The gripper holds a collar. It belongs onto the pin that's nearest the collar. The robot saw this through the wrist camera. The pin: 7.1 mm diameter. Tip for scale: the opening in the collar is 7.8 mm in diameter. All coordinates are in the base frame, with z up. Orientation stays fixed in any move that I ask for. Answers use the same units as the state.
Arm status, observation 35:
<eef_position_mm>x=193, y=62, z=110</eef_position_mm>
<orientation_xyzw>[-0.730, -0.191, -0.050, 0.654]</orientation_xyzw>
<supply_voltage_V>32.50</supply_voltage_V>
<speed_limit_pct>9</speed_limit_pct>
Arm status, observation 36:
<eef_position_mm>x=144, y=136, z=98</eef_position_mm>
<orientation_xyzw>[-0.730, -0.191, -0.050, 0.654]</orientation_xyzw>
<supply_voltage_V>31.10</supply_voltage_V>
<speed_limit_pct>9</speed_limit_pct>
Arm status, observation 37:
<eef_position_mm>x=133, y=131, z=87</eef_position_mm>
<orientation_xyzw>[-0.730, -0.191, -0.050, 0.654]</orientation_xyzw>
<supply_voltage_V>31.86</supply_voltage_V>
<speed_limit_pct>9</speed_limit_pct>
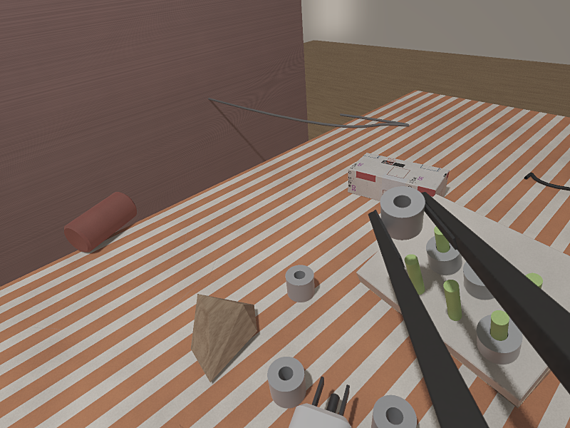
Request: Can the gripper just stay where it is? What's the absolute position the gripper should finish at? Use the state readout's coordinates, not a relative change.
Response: x=133, y=131, z=87
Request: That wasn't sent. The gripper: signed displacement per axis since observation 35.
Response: x=-60, y=69, z=-23
